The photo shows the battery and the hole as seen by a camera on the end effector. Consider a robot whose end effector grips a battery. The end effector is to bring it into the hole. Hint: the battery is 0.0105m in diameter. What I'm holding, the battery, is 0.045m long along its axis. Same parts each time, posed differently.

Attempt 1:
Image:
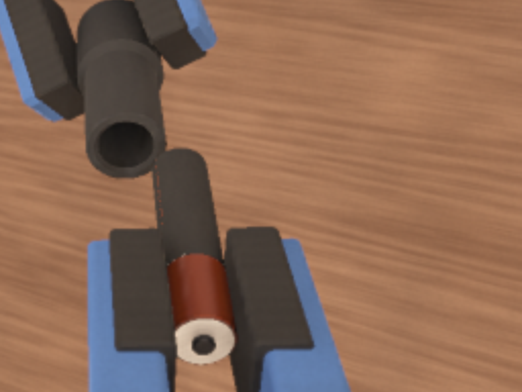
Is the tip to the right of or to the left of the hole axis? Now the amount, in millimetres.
9.6 mm right
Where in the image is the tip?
(179, 169)

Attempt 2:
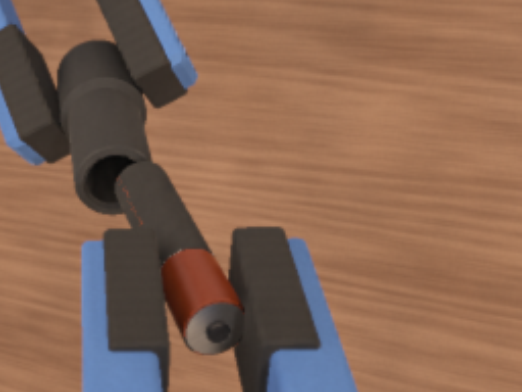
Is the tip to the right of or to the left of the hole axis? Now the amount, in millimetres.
4.8 mm right
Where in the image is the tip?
(141, 184)

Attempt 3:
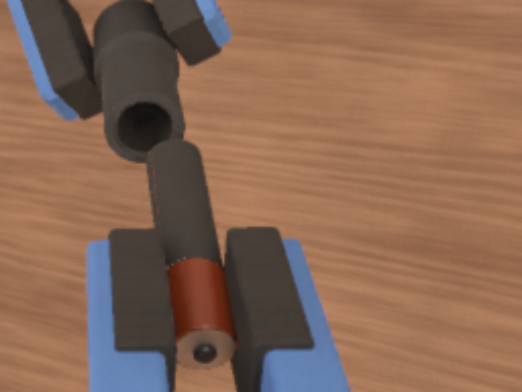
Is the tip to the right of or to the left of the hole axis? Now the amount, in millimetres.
4.5 mm right
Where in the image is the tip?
(173, 159)

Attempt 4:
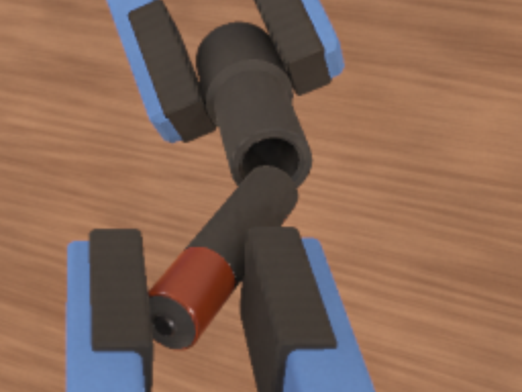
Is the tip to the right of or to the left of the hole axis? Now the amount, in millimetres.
1.3 mm left
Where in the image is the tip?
(272, 189)

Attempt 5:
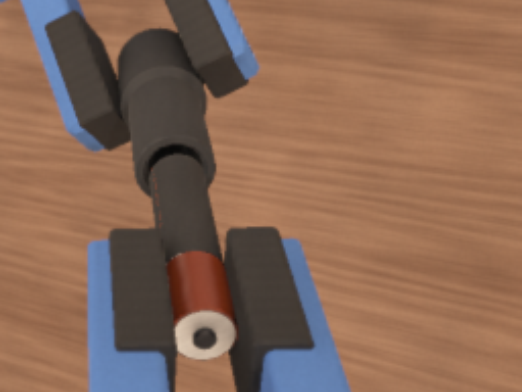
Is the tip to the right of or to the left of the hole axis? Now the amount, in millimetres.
0.1 mm right
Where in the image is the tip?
(176, 176)
